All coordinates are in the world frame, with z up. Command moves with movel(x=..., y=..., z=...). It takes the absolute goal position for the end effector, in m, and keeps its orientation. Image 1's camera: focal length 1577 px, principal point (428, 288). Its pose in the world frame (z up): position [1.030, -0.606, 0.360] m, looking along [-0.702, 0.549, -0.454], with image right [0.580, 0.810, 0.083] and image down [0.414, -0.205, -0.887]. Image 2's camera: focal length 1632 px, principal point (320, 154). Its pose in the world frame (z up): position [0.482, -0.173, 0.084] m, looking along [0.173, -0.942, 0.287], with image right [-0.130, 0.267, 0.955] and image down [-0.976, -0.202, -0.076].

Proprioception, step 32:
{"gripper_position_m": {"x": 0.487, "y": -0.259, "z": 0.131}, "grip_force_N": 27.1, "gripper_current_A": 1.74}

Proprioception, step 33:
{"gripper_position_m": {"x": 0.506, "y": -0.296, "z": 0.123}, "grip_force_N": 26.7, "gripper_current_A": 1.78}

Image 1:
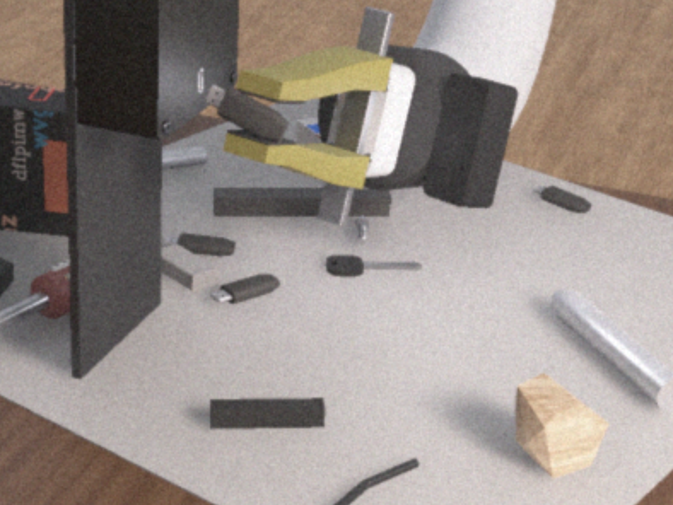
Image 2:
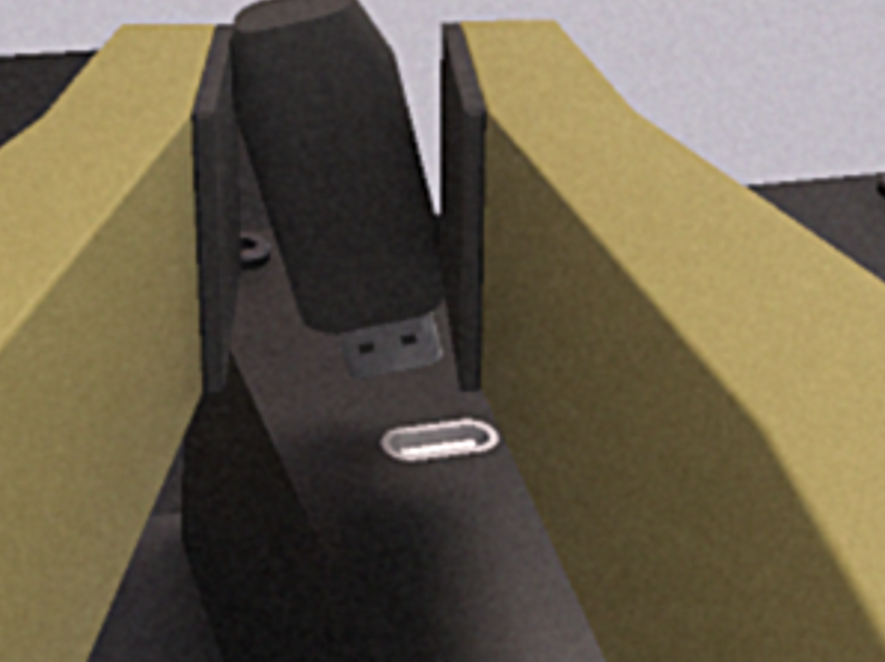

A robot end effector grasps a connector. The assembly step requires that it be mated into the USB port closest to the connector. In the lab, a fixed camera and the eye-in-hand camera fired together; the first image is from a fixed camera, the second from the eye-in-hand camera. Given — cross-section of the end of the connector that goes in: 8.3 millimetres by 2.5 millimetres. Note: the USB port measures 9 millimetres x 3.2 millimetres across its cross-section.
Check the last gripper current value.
1.78 A
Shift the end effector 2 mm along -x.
movel(x=0.504, y=-0.296, z=0.123)
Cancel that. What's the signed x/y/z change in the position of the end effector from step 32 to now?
{"x": 0.019, "y": -0.037, "z": -0.008}
